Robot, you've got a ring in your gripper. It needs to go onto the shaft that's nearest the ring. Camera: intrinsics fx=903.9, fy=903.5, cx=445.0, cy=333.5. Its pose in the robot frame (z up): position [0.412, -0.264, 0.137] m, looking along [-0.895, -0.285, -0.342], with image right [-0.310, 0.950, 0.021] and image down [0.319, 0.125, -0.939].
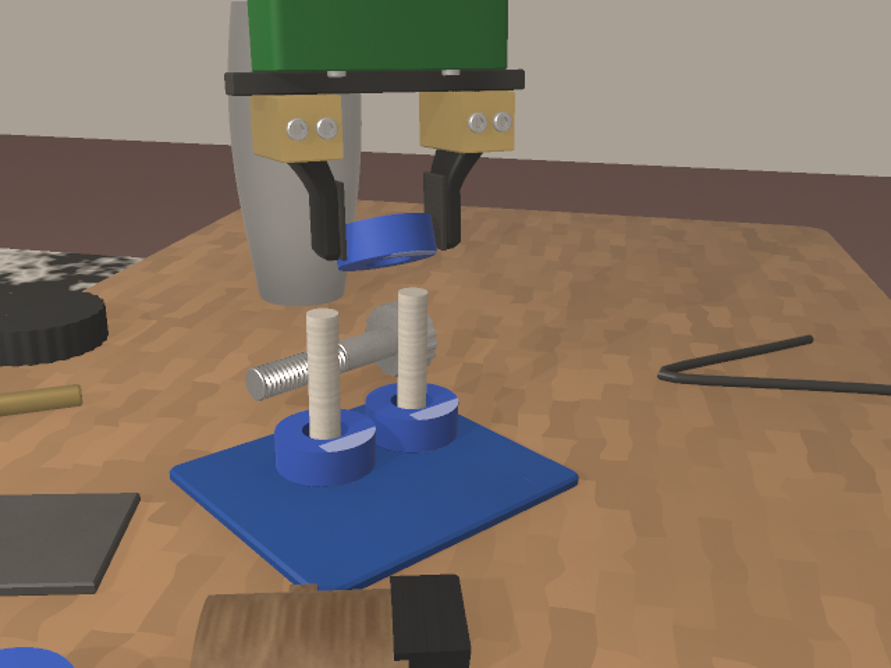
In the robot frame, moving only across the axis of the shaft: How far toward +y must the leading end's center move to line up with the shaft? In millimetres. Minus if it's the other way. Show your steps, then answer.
Move to the right ≈ 7.7 mm, along [-0.35, 0.94, 0.00]
Move further from the camera ≈ 5.2 mm, along [-0.94, -0.35, 0.00]
y: 7.7 × 0.94 + 5.2 × -0.35 = 5.4 mm
Answer: 5.4

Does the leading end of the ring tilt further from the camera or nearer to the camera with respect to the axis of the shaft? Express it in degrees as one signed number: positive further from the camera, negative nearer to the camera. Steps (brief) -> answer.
If it were straight, the ring would be seen about 75° from end-on
It's seen about 96° from end-on
Its tail end leans 96 - 75 = 21° further from the camera, so its leading end points nearer to the camera
Answer: -21

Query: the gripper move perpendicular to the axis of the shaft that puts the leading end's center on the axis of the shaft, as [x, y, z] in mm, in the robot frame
[-7.5, 5.4, 0.0]

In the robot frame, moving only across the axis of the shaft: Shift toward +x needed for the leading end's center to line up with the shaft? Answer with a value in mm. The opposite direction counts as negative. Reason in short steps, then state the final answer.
Move to the right ≈ 7.7 mm, along [-0.35, 0.94, 0.00]
Move further from the camera ≈ 5.2 mm, along [-0.94, -0.35, 0.00]
x: 7.7 × -0.35 + 5.2 × -0.94 = -7.6 mm
Answer: -7.6

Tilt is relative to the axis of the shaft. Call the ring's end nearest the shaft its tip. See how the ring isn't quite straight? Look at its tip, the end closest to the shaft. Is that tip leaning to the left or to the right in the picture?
Right

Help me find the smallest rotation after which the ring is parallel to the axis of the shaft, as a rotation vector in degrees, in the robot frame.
[-17, 17, 0]

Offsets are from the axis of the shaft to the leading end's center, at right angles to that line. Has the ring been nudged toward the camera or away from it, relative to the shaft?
Toward it

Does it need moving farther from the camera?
Yes.

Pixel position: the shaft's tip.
(413, 291)

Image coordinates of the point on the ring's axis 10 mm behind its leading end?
(382, 229)

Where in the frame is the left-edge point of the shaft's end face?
(398, 291)

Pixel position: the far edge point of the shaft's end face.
(412, 287)

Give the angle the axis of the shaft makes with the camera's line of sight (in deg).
73 deg

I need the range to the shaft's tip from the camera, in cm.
28.2 cm

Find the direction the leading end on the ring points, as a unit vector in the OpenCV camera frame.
[0.17, 0.98, -0.02]

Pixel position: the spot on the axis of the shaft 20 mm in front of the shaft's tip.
(413, 229)

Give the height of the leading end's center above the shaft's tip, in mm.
11.1 mm

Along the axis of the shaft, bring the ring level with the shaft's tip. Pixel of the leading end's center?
(388, 296)
